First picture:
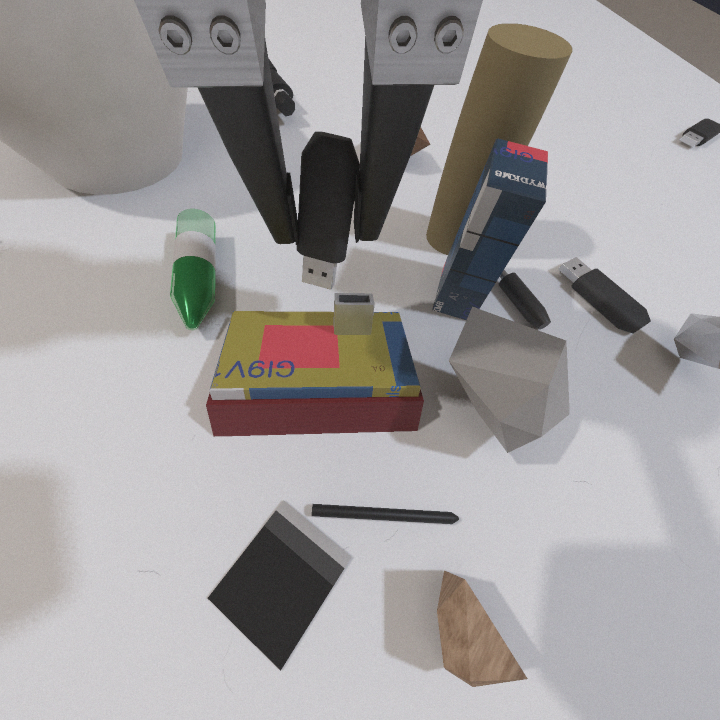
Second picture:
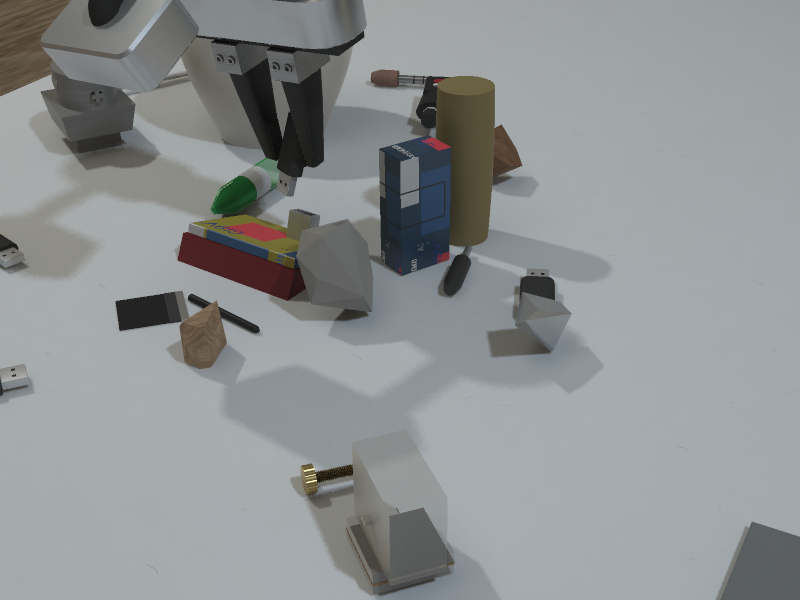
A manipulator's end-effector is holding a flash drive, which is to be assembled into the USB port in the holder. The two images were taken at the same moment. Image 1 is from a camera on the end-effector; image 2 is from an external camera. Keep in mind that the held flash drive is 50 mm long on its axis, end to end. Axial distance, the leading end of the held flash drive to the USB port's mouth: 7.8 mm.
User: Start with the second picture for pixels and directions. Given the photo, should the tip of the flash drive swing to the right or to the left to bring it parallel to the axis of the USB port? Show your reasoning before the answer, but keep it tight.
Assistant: Tip at [284, 193]
30 mm back along its center line: [295, 141]
If it were straight, that would be at [291, 140]
The difference has a component of 4.7 px to the right
At about 1.82 px/mm, that's 4.7 / 1.82 = 2.6 mm
Its rear end leans asin(2.6 / 30) = 5° that way, so its tip points to the left
Answer: right
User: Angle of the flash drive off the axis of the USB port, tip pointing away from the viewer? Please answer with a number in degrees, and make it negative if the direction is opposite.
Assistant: 2
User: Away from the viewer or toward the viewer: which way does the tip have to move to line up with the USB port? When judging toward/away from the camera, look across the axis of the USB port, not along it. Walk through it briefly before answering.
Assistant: The second picture: tip at [284, 193], USB port at [304, 212]
The first picture: tip at [318, 283], USB port at [354, 298]
Let g be the gap along the axis, d the offset away from the second picture's camera, and s the offset to the right in the second picture
s ≈ -12.5 mm
In the second picture it looks 9.4 mm out along the axis: 0.97 g + 0.23 d = 9.4
In the first picture it looks -14.4 mm across the axis (right is positive): -0.7 d + 0.72 s = -14.4
Solving: g = 7.9 mm, d = 7.7 mm
Answer: toward
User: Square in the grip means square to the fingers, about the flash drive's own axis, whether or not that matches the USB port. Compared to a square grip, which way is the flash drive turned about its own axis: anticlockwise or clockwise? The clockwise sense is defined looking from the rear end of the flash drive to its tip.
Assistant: clockwise
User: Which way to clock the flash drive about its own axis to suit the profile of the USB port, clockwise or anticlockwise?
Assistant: anticlockwise
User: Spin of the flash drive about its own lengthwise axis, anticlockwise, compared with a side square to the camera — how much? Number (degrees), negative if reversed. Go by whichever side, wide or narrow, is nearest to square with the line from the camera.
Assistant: 35
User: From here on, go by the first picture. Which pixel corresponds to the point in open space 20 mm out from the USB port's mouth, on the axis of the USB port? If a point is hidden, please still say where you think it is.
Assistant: [357, 253]
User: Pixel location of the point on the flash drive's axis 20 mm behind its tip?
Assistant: [323, 233]
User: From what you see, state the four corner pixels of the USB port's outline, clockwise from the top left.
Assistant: [338, 295], [369, 295], [370, 302], [339, 302]
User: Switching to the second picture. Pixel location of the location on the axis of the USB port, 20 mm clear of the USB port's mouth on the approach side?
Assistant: [309, 177]
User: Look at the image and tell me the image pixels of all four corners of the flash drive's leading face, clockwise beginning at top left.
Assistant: [275, 189], [282, 189], [293, 196], [286, 196]
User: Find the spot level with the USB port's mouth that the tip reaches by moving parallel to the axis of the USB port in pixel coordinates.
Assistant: [282, 206]
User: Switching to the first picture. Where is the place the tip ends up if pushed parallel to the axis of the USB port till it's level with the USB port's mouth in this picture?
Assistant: [318, 300]
